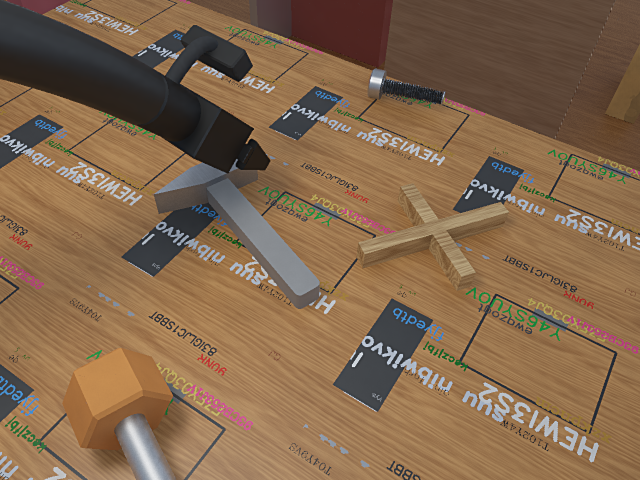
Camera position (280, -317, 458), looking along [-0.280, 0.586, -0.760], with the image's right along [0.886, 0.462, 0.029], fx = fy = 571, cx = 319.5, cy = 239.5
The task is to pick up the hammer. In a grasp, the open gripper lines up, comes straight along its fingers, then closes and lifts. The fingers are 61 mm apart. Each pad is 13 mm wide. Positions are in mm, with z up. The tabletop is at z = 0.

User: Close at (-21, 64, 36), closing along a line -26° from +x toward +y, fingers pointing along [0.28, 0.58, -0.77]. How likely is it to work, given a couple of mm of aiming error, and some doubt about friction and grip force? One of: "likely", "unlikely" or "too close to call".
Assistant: unlikely
